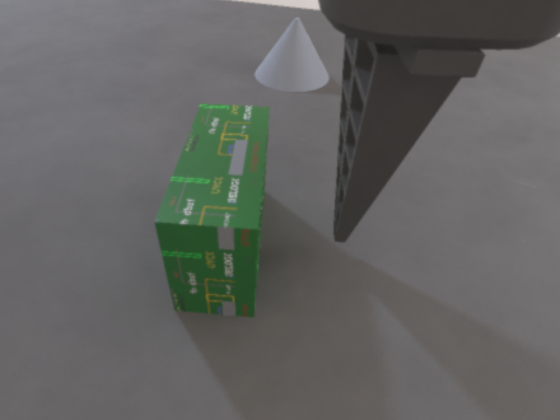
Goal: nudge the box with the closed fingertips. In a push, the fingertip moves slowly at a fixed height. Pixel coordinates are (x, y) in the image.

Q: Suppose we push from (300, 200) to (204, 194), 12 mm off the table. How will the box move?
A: It slides, and turns counterclockwise by about 40° (seen from above).
